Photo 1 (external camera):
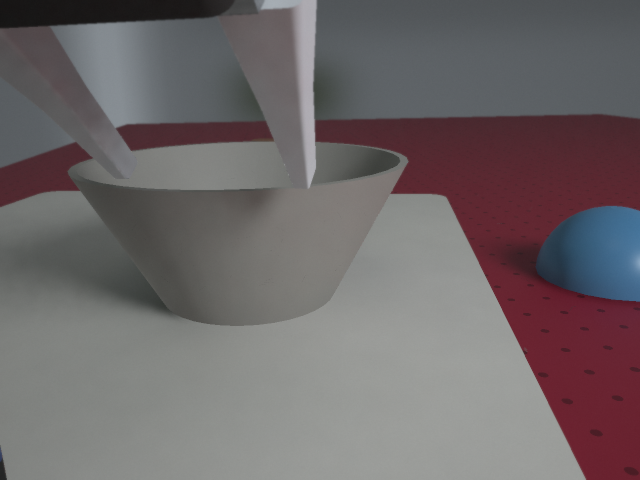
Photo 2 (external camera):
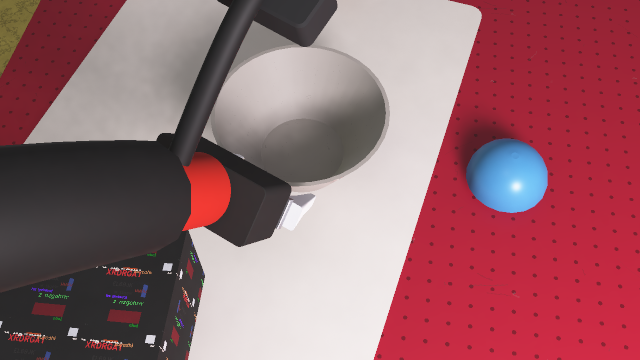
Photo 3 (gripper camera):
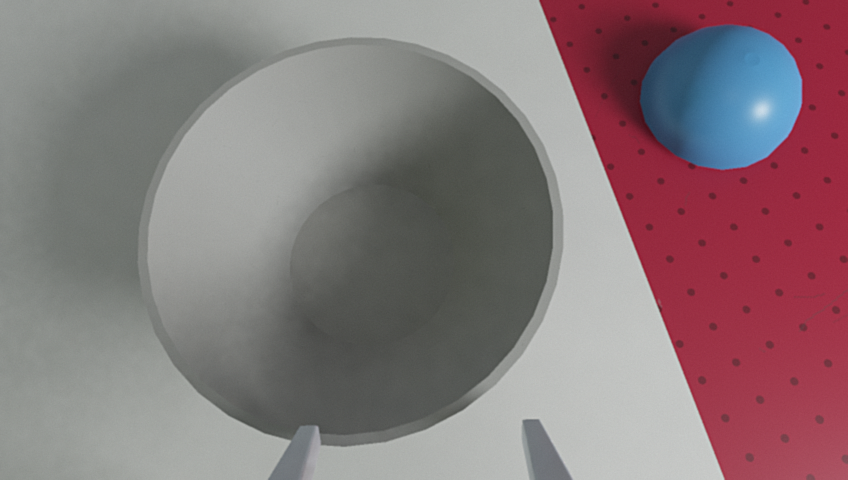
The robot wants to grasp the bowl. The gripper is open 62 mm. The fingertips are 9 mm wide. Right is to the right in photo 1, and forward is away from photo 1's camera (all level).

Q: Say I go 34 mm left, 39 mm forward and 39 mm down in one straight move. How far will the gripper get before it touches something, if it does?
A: About 6 mm
